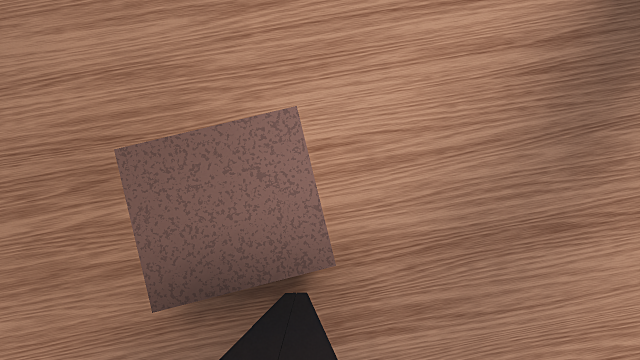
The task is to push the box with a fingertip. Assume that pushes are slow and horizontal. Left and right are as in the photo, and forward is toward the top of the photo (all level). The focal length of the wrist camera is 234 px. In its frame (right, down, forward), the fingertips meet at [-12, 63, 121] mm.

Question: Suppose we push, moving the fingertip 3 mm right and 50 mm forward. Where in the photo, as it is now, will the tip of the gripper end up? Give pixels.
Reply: [301, 205]

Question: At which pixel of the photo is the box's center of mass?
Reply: [244, 202]

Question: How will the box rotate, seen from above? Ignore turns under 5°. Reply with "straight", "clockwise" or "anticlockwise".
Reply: anticlockwise

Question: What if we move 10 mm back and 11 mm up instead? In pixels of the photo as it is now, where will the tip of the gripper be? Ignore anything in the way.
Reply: [294, 336]

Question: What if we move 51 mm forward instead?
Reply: [296, 204]

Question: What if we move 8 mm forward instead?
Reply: [296, 287]
